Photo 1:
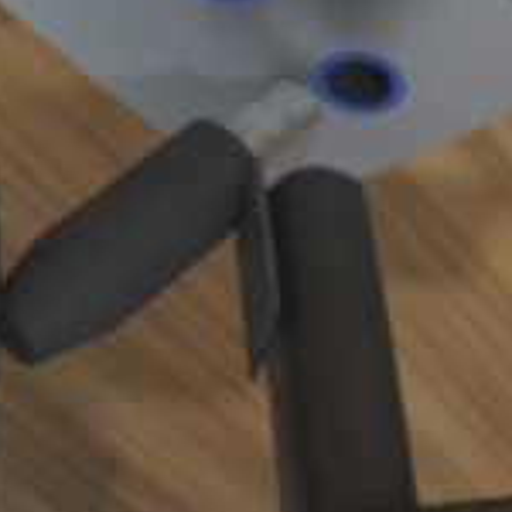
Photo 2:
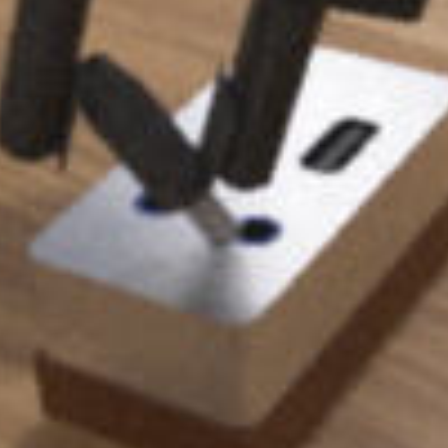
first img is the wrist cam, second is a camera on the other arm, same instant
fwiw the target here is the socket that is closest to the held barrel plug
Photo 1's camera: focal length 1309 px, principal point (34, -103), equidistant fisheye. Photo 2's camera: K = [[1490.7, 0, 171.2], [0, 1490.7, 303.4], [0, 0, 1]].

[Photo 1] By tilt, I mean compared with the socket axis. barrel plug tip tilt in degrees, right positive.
30
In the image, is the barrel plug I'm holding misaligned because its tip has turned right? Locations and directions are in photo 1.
Yes
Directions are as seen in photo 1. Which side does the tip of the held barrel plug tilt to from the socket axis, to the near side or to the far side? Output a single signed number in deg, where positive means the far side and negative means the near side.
+3
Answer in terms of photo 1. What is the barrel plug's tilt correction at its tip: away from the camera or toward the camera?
The tip needs 3° toward the camera.
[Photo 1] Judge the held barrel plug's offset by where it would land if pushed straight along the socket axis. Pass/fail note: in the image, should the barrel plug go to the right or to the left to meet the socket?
To the right
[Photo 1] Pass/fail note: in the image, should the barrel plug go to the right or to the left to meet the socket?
To the right
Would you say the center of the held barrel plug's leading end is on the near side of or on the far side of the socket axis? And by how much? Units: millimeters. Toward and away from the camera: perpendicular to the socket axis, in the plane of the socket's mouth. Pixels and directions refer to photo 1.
2.4 mm to the far side
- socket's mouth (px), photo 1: (359, 83)
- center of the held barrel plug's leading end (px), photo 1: (303, 100)
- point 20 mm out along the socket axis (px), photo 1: (324, 267)
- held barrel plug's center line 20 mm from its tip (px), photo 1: (150, 224)
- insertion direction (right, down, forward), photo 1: [0.30, -0.64, 0.71]
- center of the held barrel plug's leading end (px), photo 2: (228, 238)
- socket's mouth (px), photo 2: (256, 230)
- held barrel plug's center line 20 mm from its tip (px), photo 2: (151, 147)
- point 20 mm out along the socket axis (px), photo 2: (250, 117)
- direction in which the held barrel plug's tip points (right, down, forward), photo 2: [0.57, 0.63, 0.53]
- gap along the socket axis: 1.1 mm
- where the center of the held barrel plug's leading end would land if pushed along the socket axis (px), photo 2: (229, 244)
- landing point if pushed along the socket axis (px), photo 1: (305, 91)
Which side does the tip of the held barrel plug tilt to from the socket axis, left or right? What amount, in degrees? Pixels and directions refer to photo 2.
30° right
